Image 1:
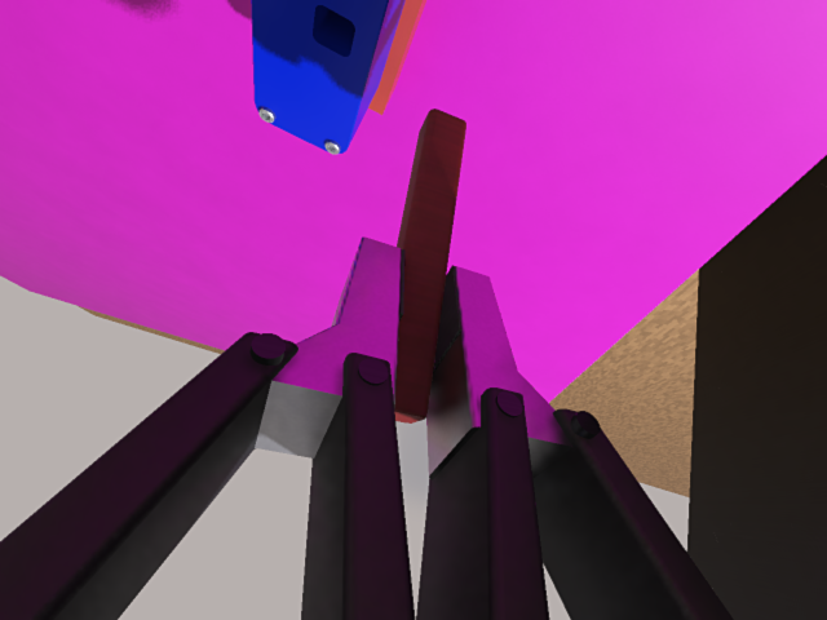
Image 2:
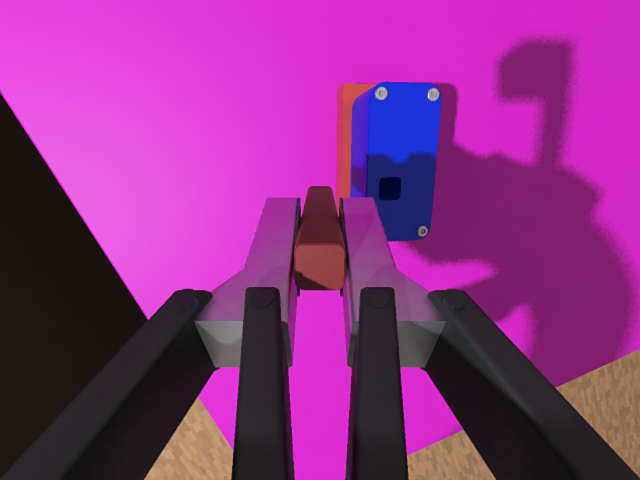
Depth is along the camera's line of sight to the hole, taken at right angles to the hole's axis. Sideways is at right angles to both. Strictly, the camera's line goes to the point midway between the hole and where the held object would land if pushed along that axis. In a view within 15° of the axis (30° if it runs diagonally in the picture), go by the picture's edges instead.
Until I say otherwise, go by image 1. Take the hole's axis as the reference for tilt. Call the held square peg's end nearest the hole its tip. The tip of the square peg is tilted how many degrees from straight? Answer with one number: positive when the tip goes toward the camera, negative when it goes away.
-4°
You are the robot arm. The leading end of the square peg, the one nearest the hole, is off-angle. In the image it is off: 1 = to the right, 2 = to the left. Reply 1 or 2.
2
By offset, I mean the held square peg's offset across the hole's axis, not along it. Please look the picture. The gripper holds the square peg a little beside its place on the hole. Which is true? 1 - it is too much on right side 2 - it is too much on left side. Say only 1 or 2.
1
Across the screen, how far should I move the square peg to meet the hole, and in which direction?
38 mm to the left
